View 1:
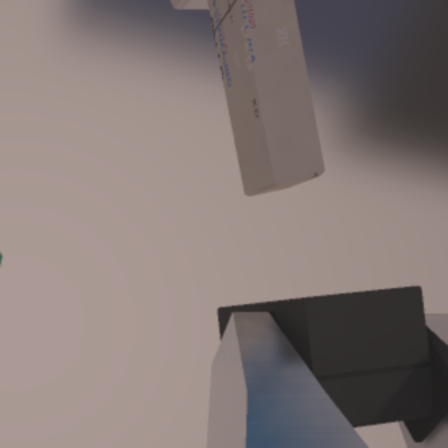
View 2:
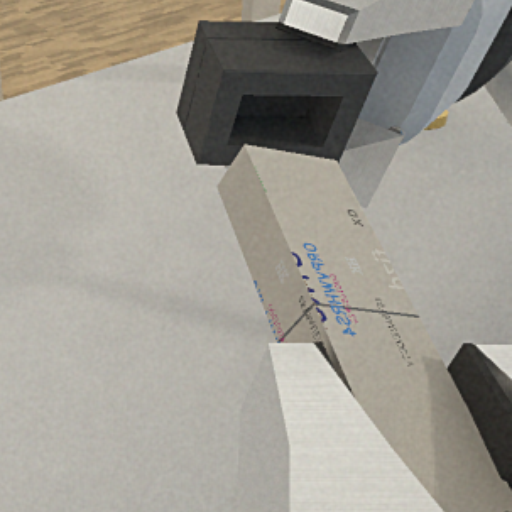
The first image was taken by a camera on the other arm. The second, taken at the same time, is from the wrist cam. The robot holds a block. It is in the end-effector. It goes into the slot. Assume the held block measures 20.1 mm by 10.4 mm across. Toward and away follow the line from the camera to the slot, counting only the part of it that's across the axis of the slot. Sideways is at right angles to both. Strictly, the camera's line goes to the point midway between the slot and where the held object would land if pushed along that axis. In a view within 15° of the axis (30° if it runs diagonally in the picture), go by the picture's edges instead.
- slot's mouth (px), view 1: (307, 297)
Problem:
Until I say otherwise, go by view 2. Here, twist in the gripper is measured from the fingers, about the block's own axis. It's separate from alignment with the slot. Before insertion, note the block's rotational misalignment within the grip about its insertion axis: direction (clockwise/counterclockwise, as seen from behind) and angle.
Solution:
Clockwise, 13°
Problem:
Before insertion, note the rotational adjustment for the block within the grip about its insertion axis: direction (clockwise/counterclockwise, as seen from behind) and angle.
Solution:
Counterclockwise, 13°
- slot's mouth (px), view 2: (283, 121)
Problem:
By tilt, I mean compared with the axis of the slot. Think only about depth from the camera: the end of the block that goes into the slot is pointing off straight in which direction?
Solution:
Toward the camera
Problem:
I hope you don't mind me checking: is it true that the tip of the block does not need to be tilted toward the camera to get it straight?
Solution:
Yes
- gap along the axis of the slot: 25.0 mm
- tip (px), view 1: (282, 187)
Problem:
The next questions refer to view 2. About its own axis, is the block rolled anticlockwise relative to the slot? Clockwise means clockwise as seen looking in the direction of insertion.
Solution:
no
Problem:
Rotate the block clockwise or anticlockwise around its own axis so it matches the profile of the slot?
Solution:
anticlockwise
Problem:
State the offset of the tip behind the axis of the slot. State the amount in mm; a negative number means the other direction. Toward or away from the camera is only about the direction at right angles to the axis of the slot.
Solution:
-10.0
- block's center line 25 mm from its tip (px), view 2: (318, 266)
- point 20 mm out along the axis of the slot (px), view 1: (296, 199)
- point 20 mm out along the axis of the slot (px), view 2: (313, 174)
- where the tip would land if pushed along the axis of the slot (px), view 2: (240, 103)
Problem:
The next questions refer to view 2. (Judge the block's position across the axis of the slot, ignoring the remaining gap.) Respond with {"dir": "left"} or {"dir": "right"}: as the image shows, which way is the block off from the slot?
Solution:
{"dir": "left"}
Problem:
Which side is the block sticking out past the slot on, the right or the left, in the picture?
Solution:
left
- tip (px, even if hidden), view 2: (274, 170)
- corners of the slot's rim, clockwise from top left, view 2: (242, 94), (343, 96), (323, 146), (226, 145)
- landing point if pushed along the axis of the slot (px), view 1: (295, 299)
